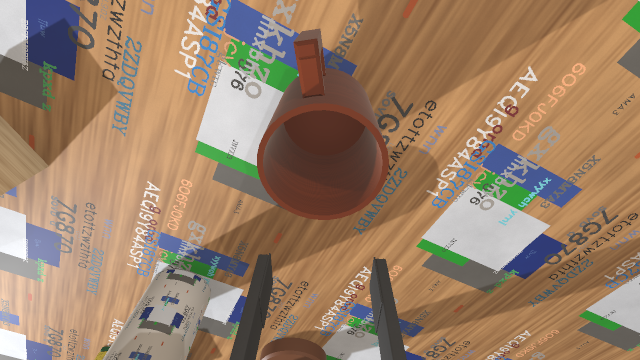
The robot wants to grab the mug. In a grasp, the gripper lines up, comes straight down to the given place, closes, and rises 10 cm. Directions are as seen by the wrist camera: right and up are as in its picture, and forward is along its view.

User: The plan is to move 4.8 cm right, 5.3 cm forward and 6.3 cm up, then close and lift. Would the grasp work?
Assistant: Yes

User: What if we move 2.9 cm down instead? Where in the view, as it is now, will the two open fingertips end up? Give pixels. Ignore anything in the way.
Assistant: (272, 329) and (371, 333)

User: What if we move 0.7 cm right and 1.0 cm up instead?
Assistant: (286, 246) and (386, 249)
